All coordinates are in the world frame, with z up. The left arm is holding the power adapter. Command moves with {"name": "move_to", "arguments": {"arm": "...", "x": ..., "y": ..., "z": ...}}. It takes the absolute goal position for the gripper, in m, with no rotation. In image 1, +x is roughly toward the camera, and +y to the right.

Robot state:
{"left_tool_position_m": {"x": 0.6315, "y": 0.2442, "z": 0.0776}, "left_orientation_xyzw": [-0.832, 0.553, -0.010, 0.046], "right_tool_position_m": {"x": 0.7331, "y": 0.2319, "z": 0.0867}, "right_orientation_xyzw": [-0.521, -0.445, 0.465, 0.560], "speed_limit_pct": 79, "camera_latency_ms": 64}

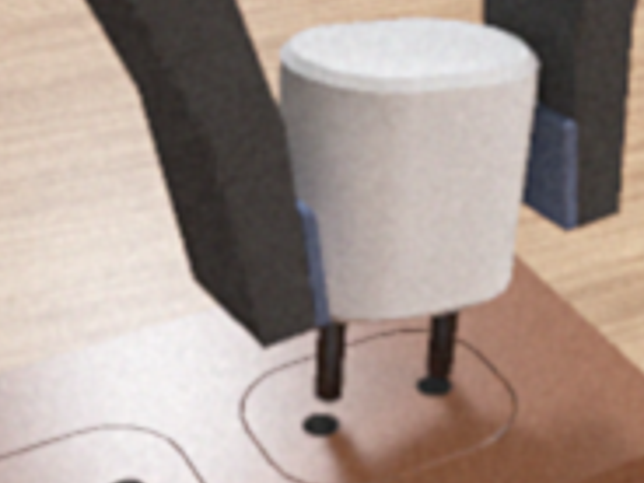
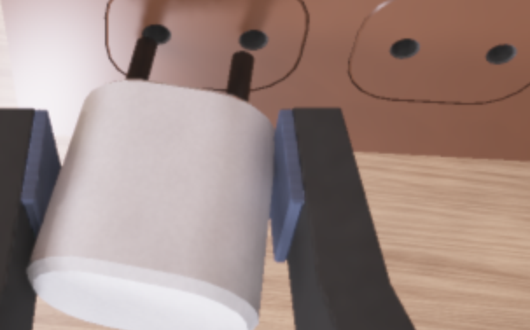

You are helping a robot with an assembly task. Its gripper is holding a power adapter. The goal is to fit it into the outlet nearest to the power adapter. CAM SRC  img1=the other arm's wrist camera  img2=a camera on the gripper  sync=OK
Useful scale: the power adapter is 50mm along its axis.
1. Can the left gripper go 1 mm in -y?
{"name": "move_to", "arguments": {"arm": "left", "x": 0.6315, "y": 0.2432, "z": 0.0776}}
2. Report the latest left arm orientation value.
[-0.832, 0.553, -0.010, 0.046]
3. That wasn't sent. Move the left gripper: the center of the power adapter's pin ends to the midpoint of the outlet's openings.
{"name": "move_to", "arguments": {"arm": "left", "x": 0.6336, "y": 0.2430, "z": 0.0757}}
